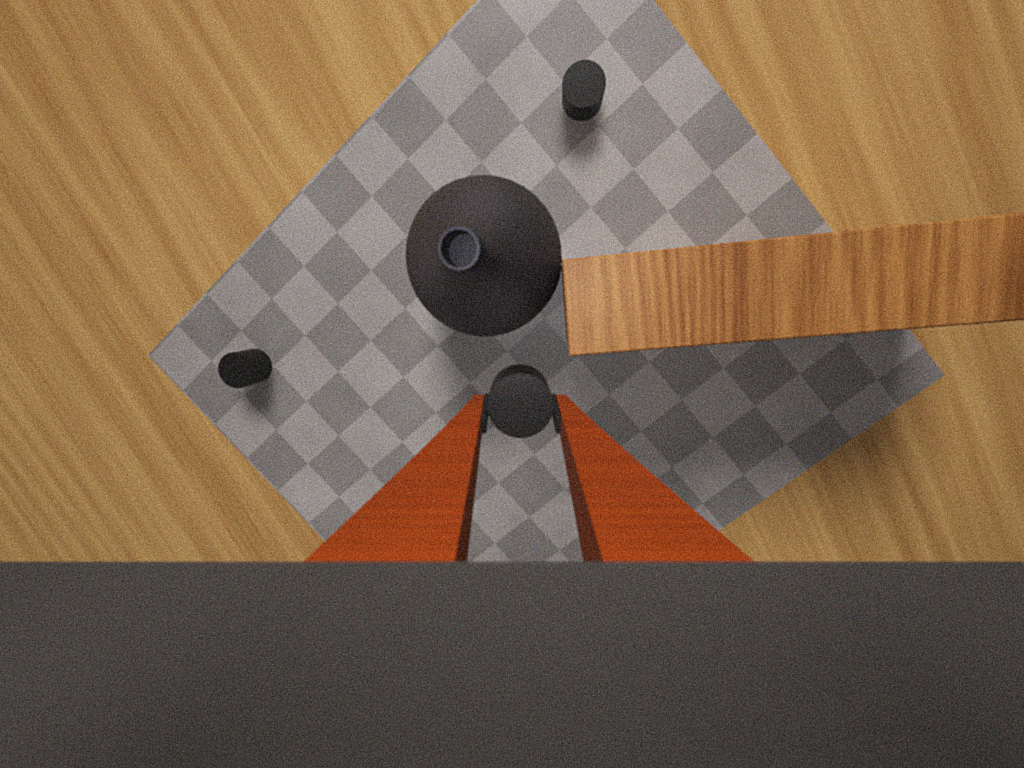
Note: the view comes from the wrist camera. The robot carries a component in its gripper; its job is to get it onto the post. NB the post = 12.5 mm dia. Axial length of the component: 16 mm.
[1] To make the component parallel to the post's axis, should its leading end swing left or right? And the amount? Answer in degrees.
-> right, 6°

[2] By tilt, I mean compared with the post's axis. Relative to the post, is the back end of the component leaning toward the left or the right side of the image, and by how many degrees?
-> Toward the right side, 6 degrees

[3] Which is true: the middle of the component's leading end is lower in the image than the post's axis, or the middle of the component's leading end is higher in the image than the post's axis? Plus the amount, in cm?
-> lower, 4.07 cm

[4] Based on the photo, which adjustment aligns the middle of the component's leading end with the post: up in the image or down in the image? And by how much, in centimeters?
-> up, 4.07 cm

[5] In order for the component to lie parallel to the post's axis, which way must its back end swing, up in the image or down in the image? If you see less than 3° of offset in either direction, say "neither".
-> neither
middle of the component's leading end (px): [519, 393]
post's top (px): [458, 248]
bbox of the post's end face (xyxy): [437, 225, 480, 271]
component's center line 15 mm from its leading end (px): [520, 405]
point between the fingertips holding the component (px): [520, 401]
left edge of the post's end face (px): [436, 248]
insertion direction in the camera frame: [0.10, -0.19, 0.98]
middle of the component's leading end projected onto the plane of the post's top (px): [520, 391]
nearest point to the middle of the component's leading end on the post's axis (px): [456, 247]
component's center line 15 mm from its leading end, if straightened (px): [514, 405]
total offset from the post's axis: 4.43 cm
